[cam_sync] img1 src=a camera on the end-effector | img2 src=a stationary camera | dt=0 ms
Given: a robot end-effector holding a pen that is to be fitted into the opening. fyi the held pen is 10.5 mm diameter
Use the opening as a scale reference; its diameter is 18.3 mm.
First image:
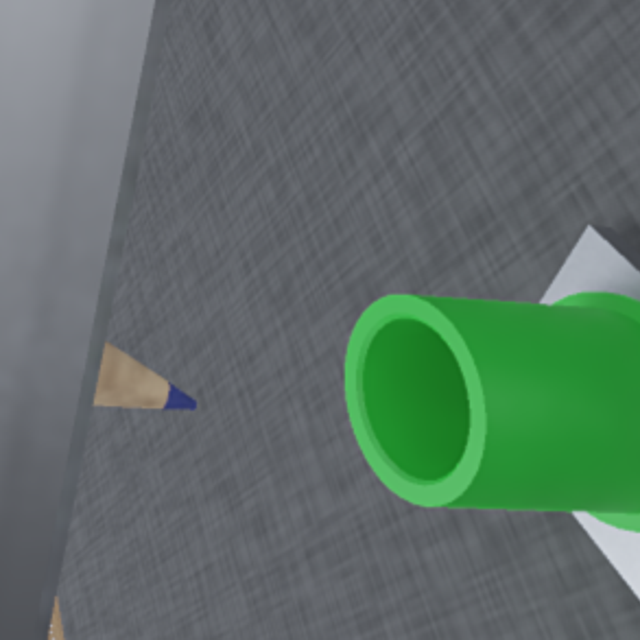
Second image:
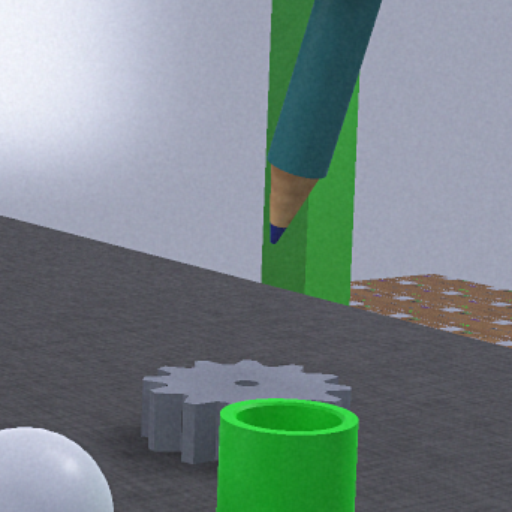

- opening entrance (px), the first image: (409,396)
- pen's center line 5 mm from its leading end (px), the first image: (151,390)
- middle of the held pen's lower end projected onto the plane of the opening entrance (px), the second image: (266,413)
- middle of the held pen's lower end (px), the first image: (195,405)
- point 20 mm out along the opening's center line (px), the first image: (255,388)
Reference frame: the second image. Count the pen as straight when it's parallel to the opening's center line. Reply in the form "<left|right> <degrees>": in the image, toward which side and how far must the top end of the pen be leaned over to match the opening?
left 14
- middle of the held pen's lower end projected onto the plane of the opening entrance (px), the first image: (432,417)
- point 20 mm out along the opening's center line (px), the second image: (293,300)
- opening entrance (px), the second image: (289,415)
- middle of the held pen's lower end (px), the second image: (273,242)
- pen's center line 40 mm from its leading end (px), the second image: (341,22)
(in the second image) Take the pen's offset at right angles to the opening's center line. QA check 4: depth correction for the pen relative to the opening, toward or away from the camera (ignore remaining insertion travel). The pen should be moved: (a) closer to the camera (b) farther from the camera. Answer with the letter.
a
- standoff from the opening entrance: 30 mm
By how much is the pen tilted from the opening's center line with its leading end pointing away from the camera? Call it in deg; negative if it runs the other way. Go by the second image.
12
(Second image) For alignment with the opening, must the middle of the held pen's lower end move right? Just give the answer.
yes
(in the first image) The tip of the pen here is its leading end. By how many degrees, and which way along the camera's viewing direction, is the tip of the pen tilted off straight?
11° toward the camera
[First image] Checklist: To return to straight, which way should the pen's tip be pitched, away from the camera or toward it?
The tip should be pitched 11° away from the camera.
